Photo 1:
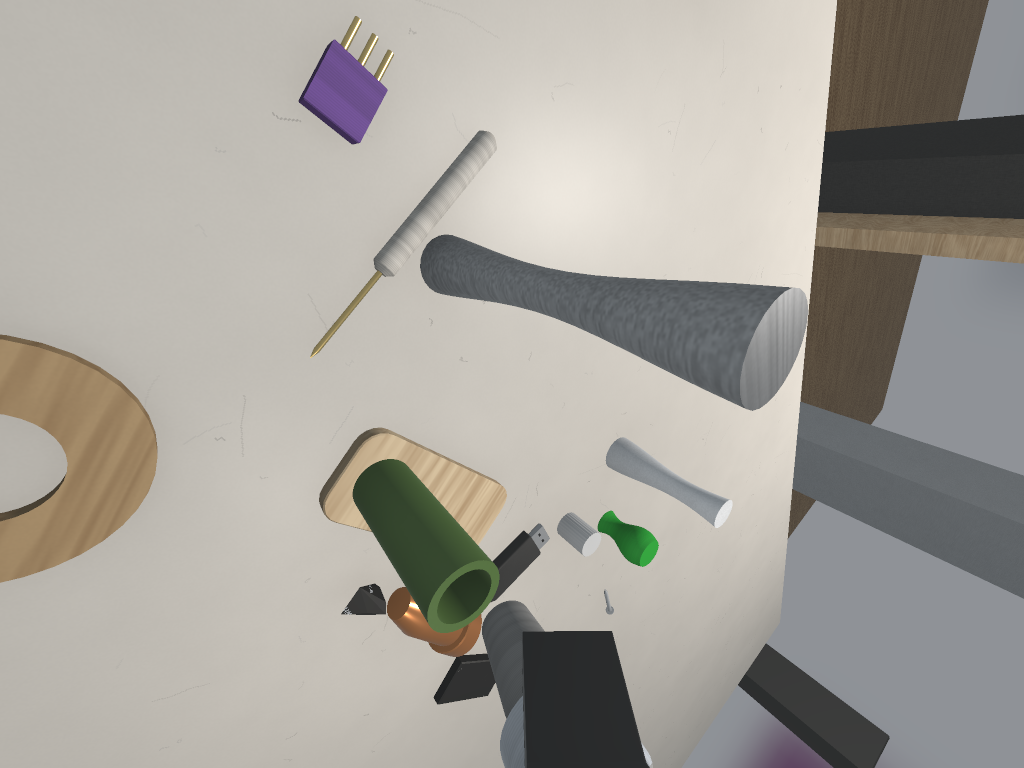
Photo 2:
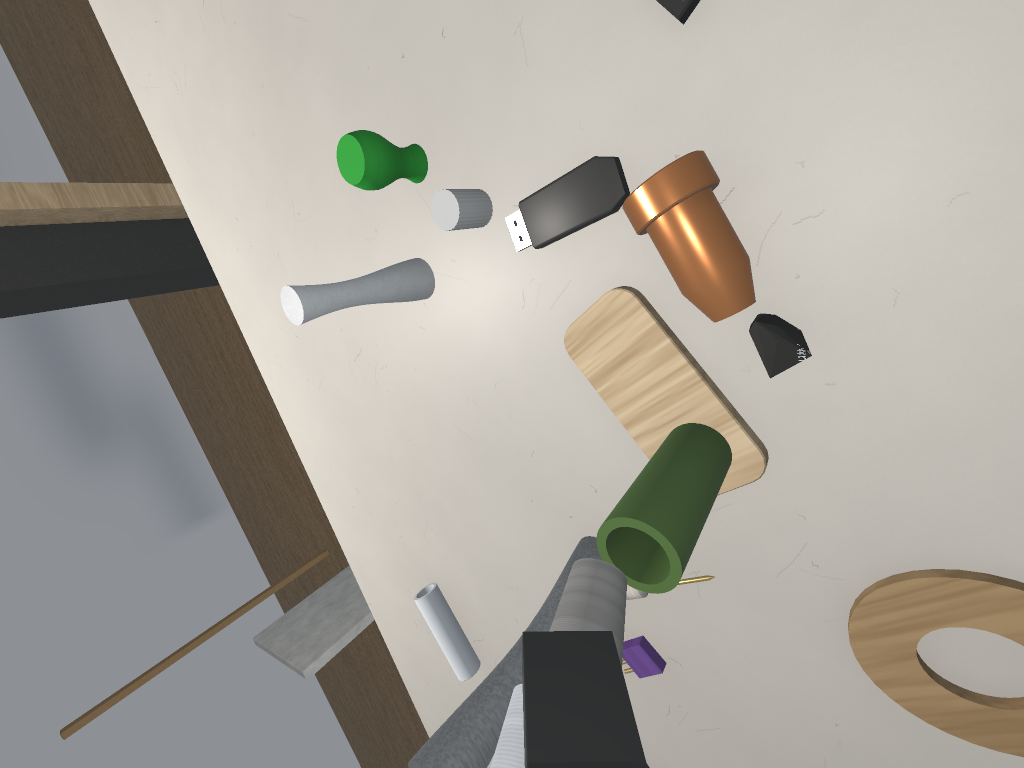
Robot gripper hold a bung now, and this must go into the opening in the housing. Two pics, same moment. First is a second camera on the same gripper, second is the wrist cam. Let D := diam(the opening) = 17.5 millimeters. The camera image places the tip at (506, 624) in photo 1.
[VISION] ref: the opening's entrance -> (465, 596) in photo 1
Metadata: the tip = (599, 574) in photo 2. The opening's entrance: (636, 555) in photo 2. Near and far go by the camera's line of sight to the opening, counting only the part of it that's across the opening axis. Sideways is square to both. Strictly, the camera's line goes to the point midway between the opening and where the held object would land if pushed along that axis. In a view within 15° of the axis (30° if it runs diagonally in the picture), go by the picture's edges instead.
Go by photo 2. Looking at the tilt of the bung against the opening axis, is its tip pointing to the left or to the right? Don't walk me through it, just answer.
Left
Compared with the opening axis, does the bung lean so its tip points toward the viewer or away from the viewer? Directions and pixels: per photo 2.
Toward
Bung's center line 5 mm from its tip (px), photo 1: (512, 637)
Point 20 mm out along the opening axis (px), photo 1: (507, 653)
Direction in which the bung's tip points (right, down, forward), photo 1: [-0.35, -0.16, 0.92]
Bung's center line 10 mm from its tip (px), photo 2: (591, 614)
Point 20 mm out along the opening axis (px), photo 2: (604, 610)
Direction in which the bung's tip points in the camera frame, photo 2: [0.33, -0.59, 0.73]
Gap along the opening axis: 12.6 mm
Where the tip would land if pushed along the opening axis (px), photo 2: (619, 543)
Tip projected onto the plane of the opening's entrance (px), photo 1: (480, 591)
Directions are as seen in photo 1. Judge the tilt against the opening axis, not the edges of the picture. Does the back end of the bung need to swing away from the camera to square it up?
Yes
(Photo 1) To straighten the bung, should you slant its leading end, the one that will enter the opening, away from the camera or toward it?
toward
